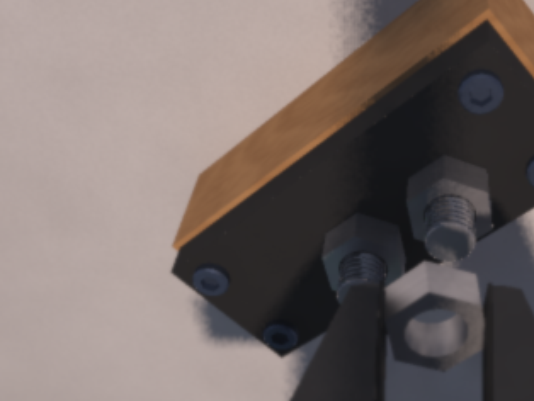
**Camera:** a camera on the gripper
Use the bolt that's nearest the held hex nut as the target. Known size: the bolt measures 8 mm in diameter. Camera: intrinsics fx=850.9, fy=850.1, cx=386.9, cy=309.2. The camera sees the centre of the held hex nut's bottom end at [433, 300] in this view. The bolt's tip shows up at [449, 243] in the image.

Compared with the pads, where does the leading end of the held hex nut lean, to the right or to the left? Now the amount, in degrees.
Left, 5°
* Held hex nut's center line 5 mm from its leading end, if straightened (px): [432, 326]
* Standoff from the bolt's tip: 15.6 mm
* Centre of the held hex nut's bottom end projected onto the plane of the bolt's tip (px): [434, 231]
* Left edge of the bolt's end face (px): [425, 243]
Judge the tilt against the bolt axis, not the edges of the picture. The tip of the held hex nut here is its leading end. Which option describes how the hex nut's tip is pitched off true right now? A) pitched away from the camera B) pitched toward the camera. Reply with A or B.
A
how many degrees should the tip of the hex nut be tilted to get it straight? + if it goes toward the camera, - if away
+3°
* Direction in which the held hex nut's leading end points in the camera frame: [-0.03, -0.65, 0.76]
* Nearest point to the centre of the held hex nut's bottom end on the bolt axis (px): [449, 313]
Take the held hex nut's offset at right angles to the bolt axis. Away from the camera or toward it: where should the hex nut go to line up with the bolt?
Away from it
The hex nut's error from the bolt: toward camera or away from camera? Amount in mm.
Toward camera, 2.3 mm.
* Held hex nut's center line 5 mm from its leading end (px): [435, 324]
